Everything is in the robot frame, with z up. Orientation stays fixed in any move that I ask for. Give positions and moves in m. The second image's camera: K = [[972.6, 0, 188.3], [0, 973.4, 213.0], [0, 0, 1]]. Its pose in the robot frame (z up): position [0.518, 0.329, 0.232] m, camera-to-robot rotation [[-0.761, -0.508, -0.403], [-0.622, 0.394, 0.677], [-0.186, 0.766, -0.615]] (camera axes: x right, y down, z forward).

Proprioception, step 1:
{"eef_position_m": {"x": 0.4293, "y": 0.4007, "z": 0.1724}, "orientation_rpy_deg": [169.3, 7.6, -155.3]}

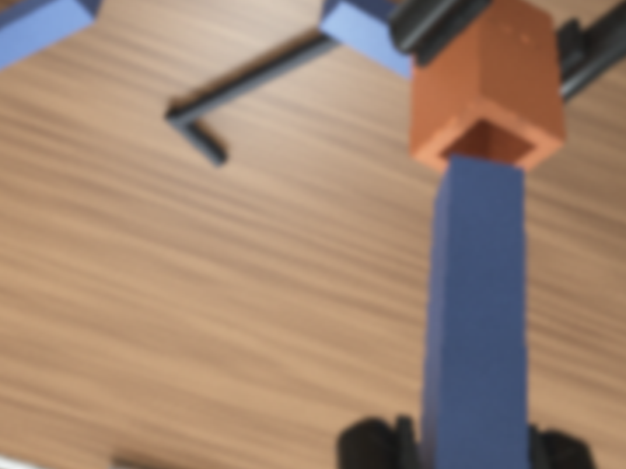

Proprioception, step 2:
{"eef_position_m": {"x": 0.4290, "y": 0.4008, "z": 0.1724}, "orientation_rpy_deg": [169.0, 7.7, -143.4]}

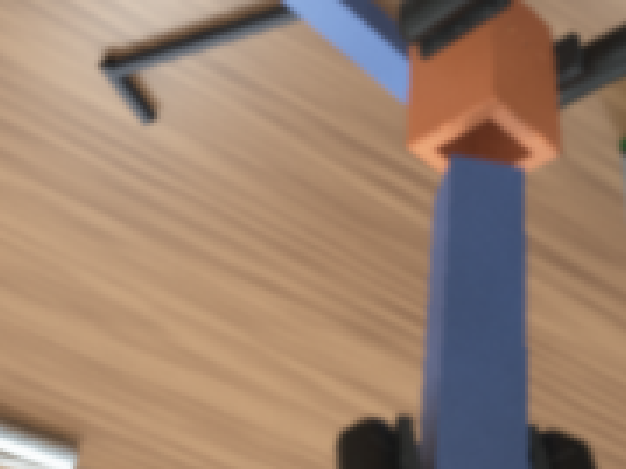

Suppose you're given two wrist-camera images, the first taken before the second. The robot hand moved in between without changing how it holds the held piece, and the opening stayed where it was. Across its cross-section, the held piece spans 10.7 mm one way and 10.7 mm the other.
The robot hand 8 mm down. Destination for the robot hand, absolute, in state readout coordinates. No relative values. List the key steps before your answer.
Now at {"x": 0.4290, "y": 0.4008, "z": 0.1724}
Move by {"x": 0.0000, "y": 0.0000, "z": -0.0080}
x: 0.4290 + 0.0000 = 0.4290
y: 0.4008 + 0.0000 = 0.4008
z: 0.1724 - 0.0080 = 0.1644
So: {"x": 0.4290, "y": 0.4008, "z": 0.1644}

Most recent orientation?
[169.0, 7.7, -143.4]

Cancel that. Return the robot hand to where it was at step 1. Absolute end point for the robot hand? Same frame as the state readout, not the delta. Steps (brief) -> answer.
Now at {"x": 0.4290, "y": 0.4008, "z": 0.1724}
Move by {"x": 0.0003, "y": -0.0001, "z": 0.0000}
x: 0.4290 + 0.0003 = 0.4293
y: 0.4008 - 0.0001 = 0.4007
z: 0.1724 + 0.0000 = 0.1724
So: {"x": 0.4293, "y": 0.4007, "z": 0.1724}
